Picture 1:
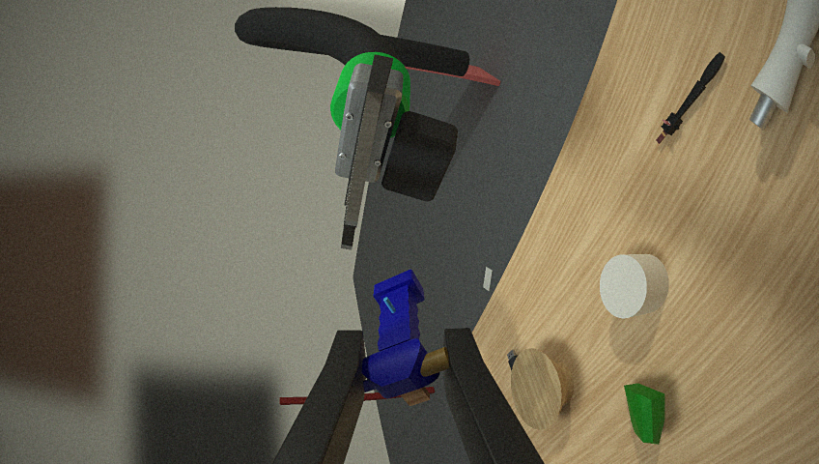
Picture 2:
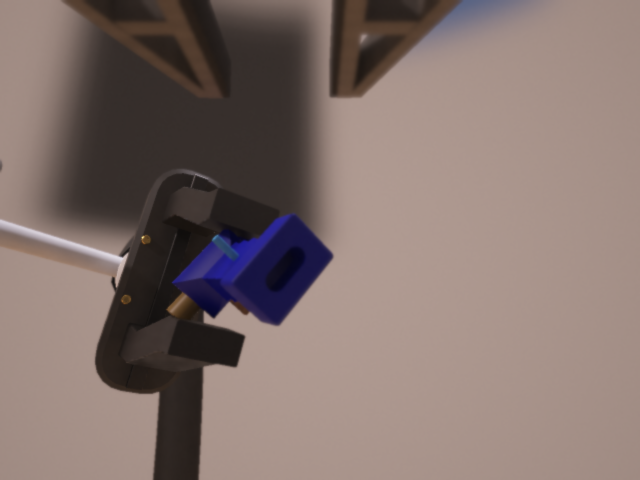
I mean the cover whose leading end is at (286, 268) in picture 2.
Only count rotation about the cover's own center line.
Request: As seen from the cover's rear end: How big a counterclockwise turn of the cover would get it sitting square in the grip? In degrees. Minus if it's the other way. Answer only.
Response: -26

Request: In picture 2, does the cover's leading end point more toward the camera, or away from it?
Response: toward
